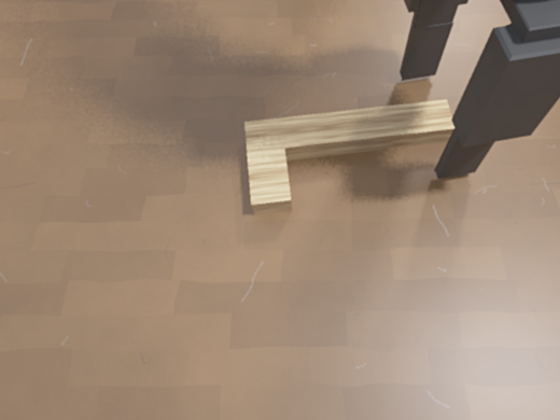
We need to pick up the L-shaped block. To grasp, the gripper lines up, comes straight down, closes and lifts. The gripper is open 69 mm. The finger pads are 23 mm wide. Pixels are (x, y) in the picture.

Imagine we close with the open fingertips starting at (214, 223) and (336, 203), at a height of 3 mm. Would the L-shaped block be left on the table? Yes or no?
No
